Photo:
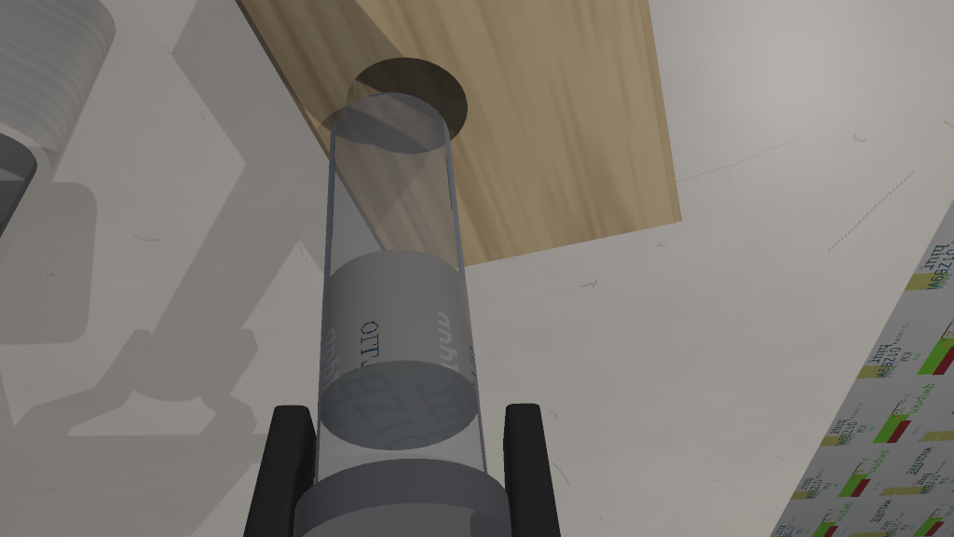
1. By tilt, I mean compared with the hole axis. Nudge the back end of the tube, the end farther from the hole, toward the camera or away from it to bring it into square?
Away from it

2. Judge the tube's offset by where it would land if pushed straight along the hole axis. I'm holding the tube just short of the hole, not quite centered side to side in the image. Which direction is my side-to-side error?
Leftward.

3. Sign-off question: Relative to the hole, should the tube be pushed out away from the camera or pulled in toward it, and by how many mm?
In toward the camera, 3 mm

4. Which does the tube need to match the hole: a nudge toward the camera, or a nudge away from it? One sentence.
It needs a nudge toward the camera.

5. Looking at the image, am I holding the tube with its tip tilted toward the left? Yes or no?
Yes

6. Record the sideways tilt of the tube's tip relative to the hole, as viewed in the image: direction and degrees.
Left, 4°
